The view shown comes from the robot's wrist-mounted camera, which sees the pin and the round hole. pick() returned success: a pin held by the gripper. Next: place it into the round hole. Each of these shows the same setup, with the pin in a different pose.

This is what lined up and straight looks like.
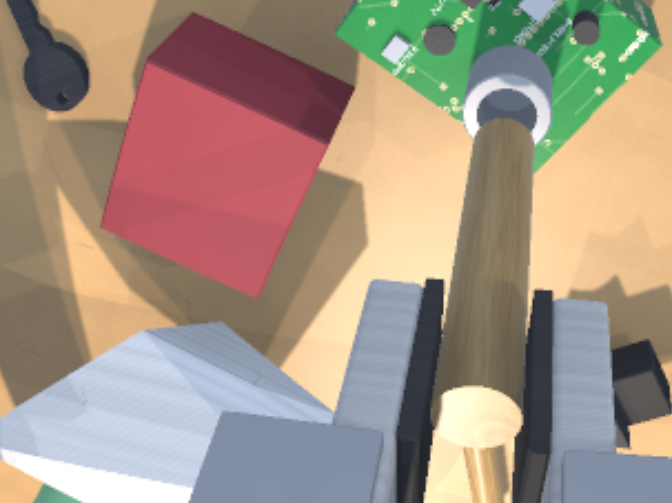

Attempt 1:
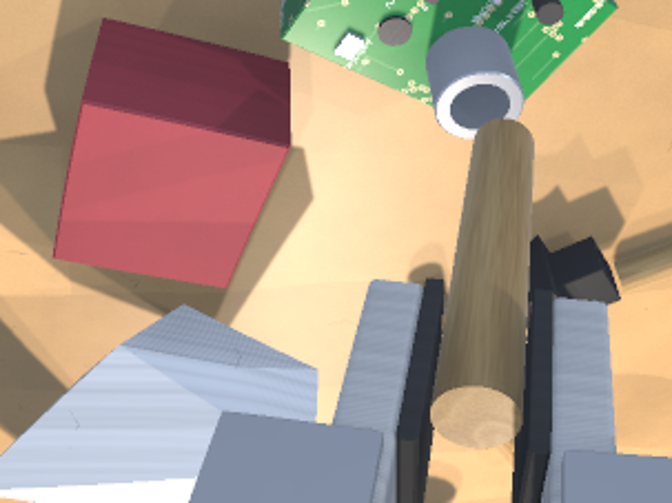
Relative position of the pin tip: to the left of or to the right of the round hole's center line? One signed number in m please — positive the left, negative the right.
-0.003
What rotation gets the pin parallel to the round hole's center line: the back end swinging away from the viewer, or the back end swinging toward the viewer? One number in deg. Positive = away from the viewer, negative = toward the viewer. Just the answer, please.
18
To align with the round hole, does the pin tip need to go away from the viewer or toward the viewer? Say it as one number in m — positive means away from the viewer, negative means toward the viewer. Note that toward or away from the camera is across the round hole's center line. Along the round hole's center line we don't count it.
0.001
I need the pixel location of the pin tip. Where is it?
(503, 145)
